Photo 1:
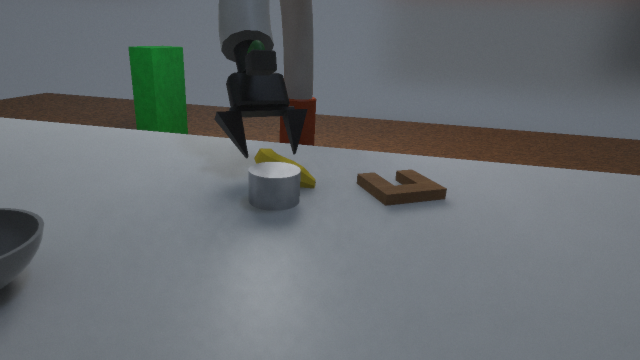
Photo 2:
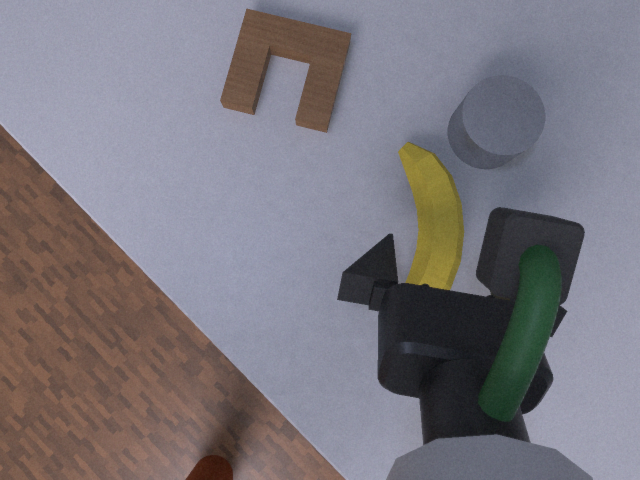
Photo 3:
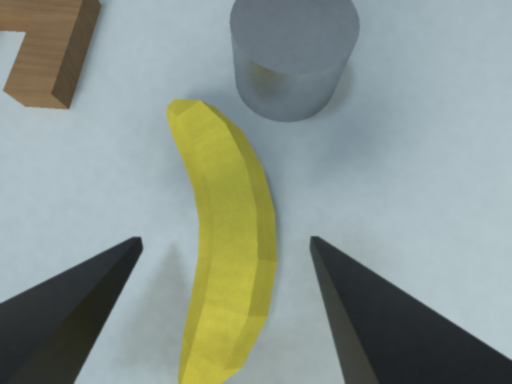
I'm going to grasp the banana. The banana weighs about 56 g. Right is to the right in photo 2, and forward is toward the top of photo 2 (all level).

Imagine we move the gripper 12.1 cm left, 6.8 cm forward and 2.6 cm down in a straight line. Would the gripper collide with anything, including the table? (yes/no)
yes
